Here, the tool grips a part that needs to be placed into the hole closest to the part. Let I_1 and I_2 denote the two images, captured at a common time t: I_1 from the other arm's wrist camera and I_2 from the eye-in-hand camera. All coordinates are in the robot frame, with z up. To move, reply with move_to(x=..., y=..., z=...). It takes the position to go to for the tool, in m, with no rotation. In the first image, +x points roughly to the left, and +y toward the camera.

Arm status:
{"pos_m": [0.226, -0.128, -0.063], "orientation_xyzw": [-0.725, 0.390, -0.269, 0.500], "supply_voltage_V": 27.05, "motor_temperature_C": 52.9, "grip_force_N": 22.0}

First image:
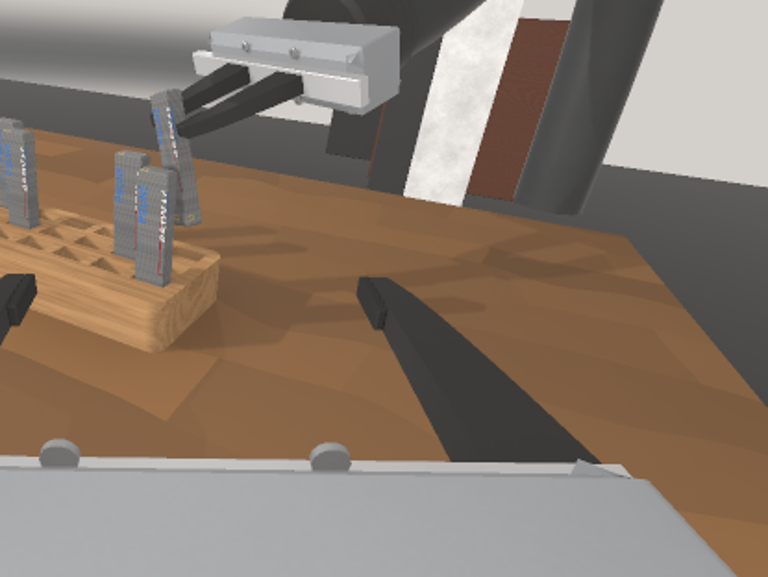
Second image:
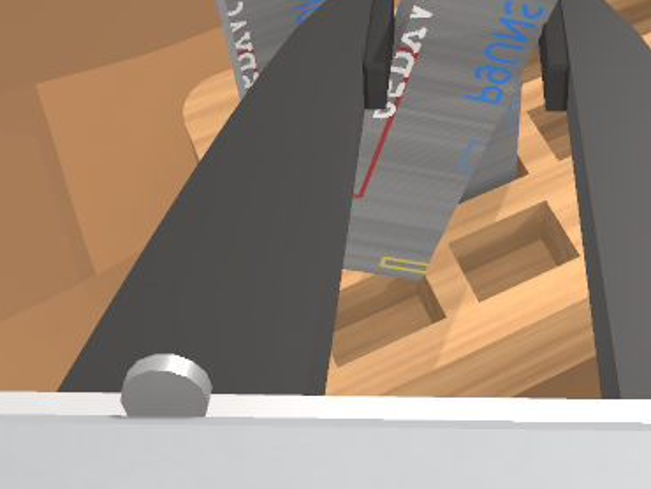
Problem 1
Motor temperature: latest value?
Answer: 52.9 C

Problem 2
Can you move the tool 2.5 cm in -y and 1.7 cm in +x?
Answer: move_to(x=0.243, y=-0.153, z=-0.063)
